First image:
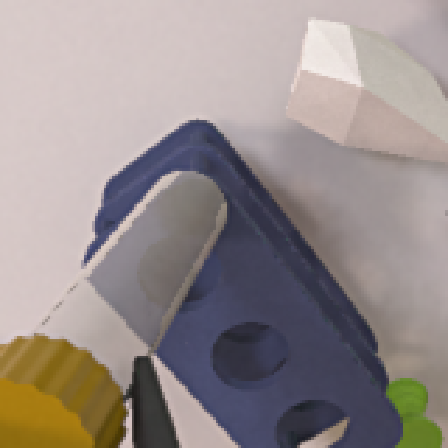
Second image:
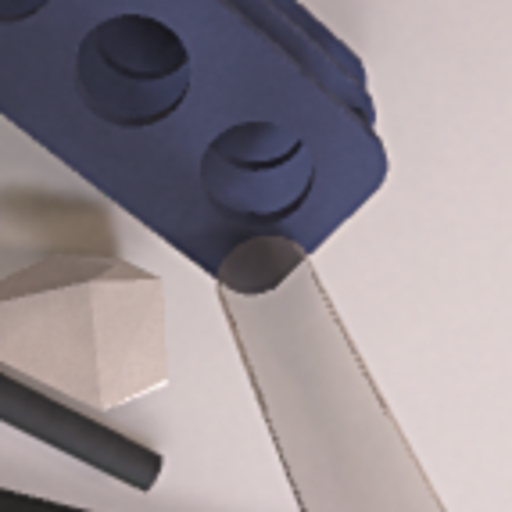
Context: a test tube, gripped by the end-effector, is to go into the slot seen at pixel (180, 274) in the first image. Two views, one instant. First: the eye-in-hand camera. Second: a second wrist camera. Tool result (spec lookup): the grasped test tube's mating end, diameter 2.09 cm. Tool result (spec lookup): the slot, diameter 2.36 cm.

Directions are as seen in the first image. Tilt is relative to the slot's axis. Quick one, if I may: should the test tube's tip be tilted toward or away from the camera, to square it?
Toward
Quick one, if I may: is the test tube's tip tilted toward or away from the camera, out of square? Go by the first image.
Away
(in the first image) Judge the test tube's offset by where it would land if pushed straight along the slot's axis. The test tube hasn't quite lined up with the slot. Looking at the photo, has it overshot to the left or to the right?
It has overshot to the right.
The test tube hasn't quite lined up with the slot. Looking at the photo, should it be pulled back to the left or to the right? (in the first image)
It should be pulled back to the left.
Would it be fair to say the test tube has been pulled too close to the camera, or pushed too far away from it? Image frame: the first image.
pulled
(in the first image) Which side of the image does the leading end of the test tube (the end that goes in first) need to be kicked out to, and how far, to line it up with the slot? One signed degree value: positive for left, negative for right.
12°
